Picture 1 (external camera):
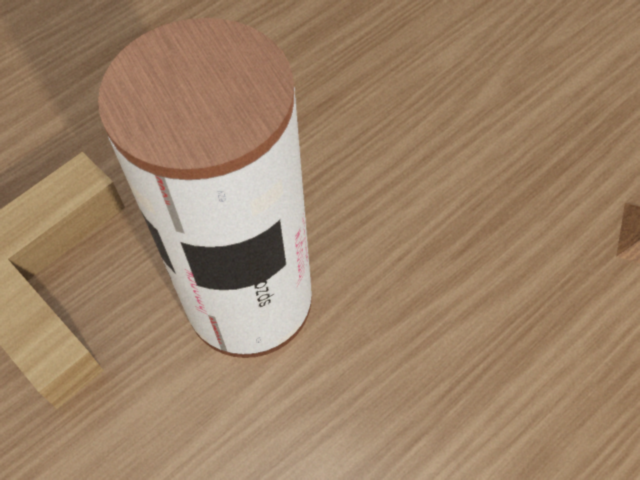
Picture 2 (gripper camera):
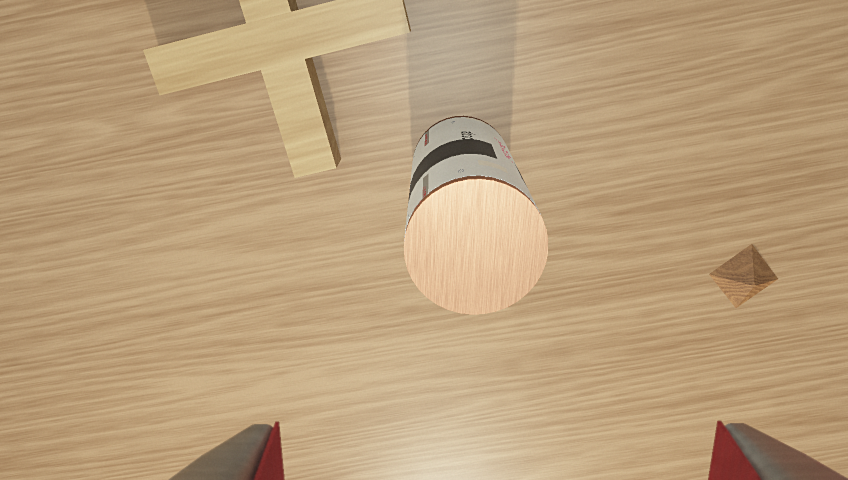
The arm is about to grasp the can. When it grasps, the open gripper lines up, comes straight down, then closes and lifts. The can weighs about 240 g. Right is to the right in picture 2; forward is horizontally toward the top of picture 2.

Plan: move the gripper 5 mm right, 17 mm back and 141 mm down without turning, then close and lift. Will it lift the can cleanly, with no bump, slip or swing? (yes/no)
no

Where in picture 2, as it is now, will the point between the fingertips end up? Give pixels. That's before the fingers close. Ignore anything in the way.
(472, 252)
